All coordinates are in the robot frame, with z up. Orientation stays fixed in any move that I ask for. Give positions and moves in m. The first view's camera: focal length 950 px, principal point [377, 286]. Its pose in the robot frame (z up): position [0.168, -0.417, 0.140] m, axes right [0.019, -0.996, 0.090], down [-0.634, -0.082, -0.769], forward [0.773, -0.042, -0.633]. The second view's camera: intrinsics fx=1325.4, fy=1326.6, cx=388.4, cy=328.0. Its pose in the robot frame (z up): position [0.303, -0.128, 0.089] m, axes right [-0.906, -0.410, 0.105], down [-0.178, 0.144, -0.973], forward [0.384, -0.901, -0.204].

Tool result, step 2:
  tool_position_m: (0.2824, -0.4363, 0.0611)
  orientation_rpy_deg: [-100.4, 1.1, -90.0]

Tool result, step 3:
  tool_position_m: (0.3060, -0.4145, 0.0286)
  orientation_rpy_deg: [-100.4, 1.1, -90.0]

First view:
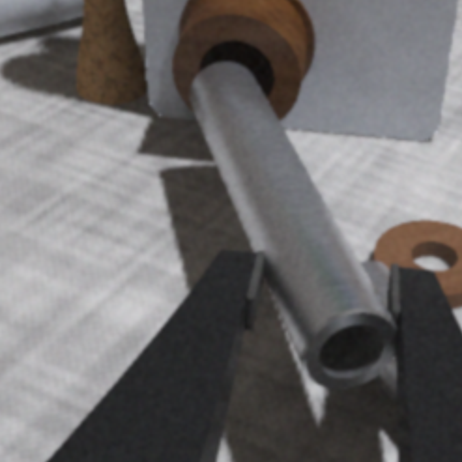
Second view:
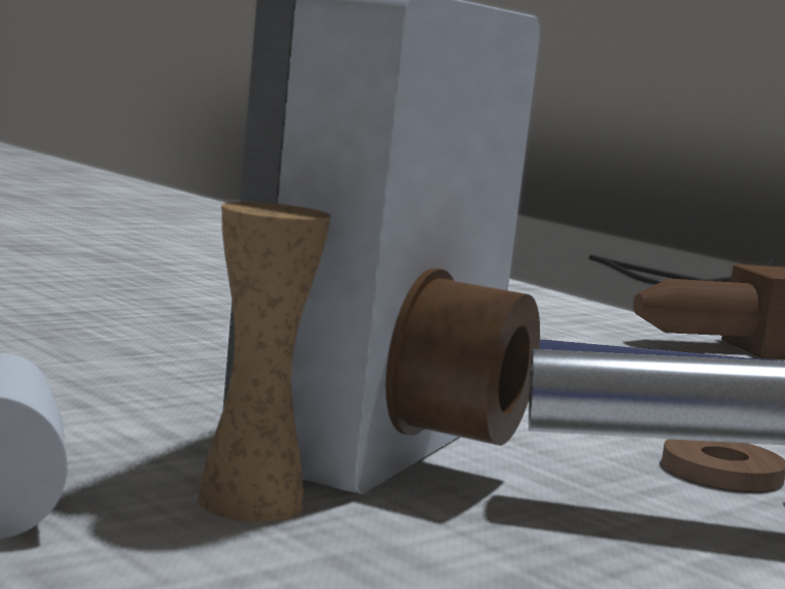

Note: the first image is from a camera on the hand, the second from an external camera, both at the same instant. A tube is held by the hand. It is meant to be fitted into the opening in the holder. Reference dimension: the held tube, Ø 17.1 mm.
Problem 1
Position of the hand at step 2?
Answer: (0.2824, -0.4363, 0.0611)
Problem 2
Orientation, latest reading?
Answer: [-100.4, 1.1, -90.0]
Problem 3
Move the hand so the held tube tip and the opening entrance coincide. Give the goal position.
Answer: (0.3108, -0.4170, 0.0315)
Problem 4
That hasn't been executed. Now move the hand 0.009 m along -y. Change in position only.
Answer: (0.0000, -0.0090, 0.0000)
